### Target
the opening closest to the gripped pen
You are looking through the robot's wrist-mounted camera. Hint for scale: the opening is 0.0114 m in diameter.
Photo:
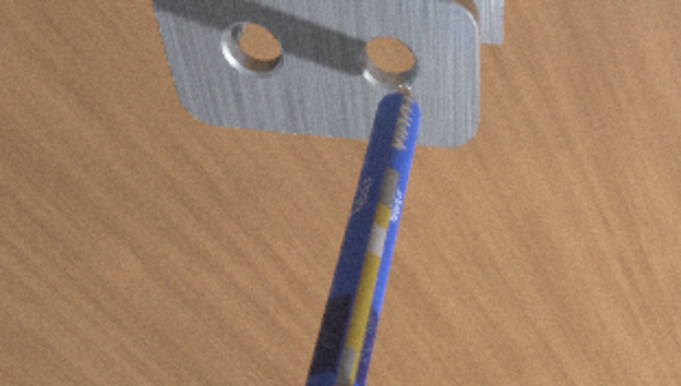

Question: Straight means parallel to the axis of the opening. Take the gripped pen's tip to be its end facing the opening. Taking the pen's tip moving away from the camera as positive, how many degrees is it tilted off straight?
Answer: 4°
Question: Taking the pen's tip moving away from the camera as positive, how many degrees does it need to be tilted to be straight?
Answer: -4°
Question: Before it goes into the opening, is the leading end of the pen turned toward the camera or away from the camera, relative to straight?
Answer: away
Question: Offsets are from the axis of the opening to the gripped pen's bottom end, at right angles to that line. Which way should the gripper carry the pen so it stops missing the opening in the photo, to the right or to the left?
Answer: It should carry it to the left.
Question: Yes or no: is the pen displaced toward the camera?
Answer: No
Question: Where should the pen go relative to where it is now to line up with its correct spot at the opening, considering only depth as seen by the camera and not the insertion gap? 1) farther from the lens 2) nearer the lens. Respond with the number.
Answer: 2
